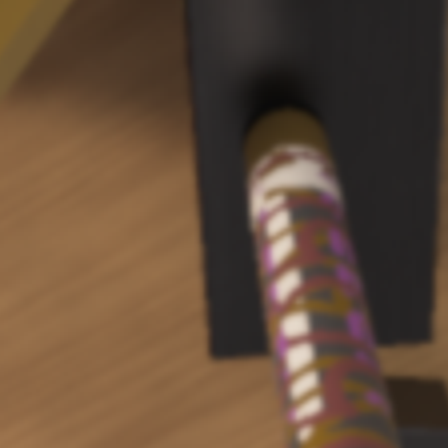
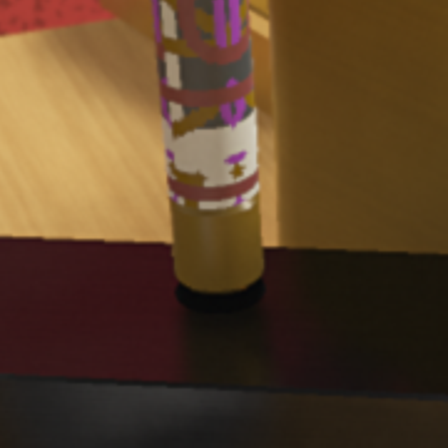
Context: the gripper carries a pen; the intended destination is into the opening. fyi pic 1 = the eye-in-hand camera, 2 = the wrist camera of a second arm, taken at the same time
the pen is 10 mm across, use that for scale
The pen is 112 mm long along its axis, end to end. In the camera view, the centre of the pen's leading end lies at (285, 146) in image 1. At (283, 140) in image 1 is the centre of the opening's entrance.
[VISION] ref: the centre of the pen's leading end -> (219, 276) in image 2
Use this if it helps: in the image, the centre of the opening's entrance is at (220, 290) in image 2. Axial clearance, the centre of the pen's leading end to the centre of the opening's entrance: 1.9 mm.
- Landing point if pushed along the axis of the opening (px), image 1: (283, 139)

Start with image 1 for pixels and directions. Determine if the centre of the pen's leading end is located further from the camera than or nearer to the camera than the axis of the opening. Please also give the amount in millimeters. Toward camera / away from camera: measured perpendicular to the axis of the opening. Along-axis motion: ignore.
0.0 mm

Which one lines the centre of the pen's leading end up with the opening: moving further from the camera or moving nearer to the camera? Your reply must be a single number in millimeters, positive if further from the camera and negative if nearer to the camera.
0.0
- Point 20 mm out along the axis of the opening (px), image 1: (298, 216)

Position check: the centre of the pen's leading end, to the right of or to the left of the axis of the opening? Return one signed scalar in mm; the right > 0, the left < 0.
0.0
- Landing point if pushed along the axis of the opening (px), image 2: (220, 290)
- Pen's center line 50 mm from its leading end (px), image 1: (327, 376)
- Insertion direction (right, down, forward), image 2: [0.02, 0.81, 0.59]
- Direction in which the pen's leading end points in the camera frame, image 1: [0.00, -0.65, 0.76]

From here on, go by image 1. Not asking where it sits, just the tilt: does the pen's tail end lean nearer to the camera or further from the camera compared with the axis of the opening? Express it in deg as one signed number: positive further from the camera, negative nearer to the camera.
+0.5

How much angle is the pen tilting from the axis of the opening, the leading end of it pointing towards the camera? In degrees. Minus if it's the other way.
+0.5
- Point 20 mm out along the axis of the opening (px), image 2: (210, 128)
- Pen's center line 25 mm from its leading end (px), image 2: (204, 68)

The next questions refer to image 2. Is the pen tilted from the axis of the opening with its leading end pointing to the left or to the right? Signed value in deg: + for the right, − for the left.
+0.5
